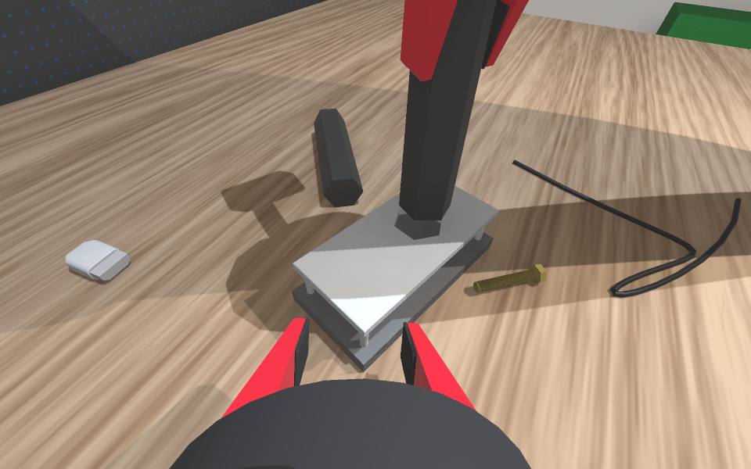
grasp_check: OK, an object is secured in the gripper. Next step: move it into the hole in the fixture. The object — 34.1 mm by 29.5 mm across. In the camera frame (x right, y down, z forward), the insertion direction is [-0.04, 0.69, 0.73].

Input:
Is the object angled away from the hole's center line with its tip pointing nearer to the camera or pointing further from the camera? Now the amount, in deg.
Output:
1 degree nearer
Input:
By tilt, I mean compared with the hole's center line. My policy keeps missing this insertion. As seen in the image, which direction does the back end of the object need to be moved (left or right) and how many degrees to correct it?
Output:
Right, 2 degrees
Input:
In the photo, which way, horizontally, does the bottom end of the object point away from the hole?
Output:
Right
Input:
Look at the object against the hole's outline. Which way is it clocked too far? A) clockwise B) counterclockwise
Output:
A
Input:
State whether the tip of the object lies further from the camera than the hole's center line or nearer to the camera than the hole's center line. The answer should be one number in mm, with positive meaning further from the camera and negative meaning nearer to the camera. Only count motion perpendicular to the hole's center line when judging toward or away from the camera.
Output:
+5.2
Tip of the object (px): [424, 205]
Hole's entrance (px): [418, 221]
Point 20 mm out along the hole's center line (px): [422, 199]
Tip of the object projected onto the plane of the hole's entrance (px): [422, 217]
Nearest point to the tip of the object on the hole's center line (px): [420, 209]
